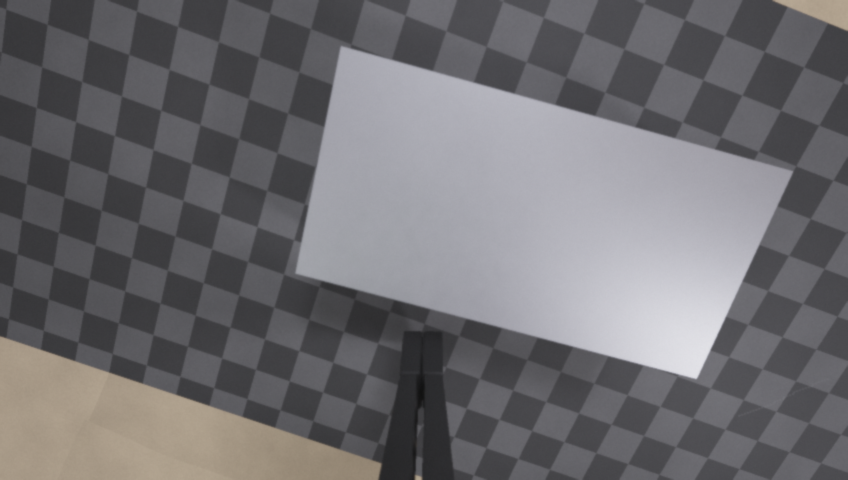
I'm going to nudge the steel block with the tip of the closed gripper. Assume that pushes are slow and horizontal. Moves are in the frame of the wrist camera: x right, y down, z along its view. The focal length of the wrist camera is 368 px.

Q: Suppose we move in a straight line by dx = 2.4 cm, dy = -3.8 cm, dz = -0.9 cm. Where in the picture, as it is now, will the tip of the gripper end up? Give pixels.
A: [499, 238]

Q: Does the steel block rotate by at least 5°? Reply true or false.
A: false
